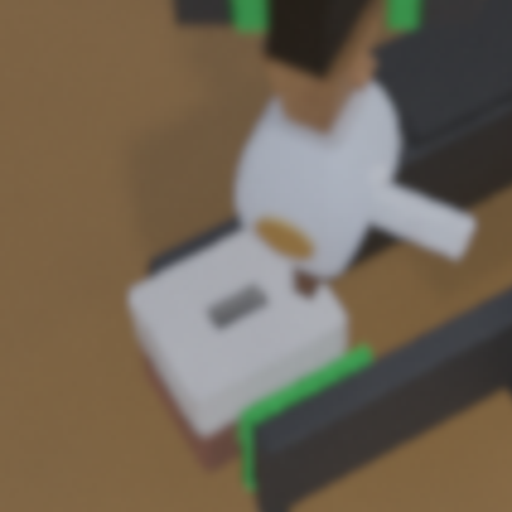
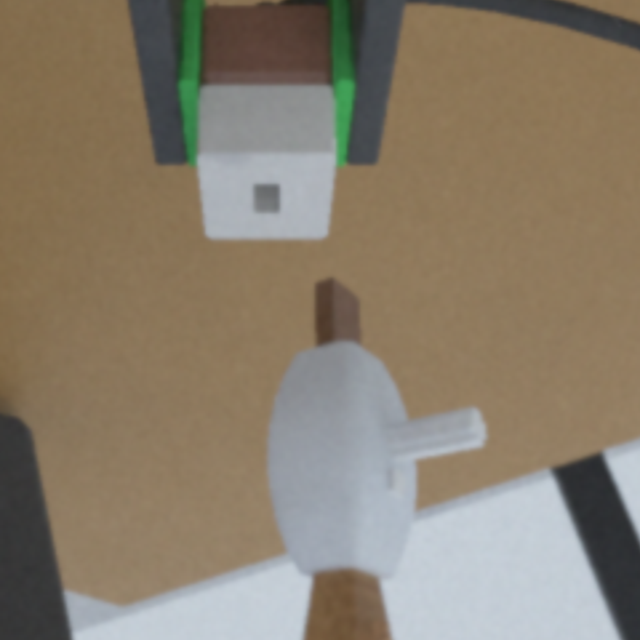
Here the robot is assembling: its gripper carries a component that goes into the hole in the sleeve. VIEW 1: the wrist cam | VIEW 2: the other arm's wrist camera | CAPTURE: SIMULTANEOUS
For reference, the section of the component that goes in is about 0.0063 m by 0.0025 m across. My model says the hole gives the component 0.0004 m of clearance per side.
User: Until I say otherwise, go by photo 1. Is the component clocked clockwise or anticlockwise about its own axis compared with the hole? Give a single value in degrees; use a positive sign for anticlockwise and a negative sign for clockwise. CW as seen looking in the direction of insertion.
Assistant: 34
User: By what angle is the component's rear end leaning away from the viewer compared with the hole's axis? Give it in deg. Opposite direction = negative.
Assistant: 0
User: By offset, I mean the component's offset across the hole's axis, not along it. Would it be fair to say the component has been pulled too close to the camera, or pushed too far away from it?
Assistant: pulled
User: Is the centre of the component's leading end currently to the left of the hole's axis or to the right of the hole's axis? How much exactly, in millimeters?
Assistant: right, 9 mm
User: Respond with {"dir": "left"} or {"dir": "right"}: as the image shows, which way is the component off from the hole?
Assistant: {"dir": "right"}
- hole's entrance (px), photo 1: (237, 306)
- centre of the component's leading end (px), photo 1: (314, 274)
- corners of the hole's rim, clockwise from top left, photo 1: (202, 309), (256, 281), (271, 303), (217, 332)
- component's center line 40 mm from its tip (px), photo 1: (321, 55)
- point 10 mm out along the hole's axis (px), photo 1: (233, 265)
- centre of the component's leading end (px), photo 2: (337, 290)
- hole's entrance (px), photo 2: (266, 198)
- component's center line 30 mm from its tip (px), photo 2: (345, 548)
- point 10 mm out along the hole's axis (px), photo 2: (266, 268)
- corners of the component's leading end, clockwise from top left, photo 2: (313, 282), (332, 276), (359, 297), (341, 303)
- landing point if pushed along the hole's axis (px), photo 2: (333, 174)
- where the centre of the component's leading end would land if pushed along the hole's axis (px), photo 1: (314, 338)
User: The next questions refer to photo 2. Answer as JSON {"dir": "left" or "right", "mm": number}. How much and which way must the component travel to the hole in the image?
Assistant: {"dir": "left", "mm": 8}
